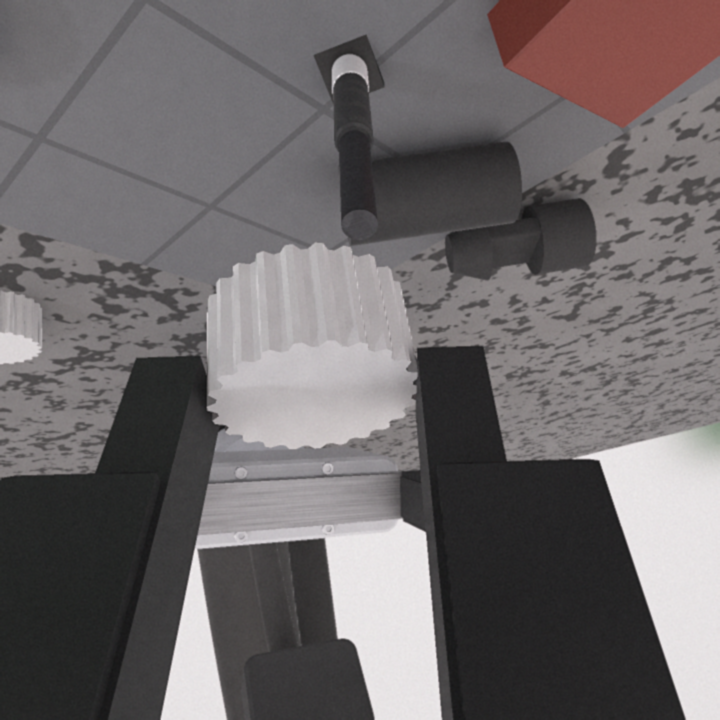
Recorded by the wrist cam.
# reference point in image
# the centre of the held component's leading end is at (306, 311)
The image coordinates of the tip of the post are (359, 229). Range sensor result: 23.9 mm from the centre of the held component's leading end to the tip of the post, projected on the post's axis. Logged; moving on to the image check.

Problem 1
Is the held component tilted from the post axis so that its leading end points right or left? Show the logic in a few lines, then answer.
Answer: Leading end at (306, 311)
10 mm back along its center line: (311, 357)
If it were straight, that would be at (305, 352)
The difference has a component of 5.6 px right
At about 5.92 px/mm, that's 5.6 / 5.92 = 0.9 mm
Its tail end leans asin(0.9 / 10) = 5° that way, so its leading end points left
So: Left
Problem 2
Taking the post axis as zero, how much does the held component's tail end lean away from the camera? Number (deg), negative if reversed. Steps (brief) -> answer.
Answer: If it were straight, the held component would be seen about 44° from end-on
It's seen about 52° from end-on
Its tail end leans 52 - 44 = 8° away from the camera, so its leading end points toward the camera
So: 8
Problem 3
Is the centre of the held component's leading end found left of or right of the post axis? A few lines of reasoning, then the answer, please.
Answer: Leading end at (306, 311), post at (359, 229)
Gap along the axis ≈ 23.9 mm
Pushed straight on, it lands at (308, 229)
Its miss has a component of 51.1 px left
Scale that way ≈ 4.89 px/mm
Offset = 51.1 / 4.89 = 10.4 mm
So: Left
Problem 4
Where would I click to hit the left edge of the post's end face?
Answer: (347, 229)
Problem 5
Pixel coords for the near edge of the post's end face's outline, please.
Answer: (359, 219)
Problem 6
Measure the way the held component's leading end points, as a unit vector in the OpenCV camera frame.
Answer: [-0.13, -0.83, 0.54]
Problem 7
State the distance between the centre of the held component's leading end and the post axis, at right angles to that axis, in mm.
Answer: 10.4
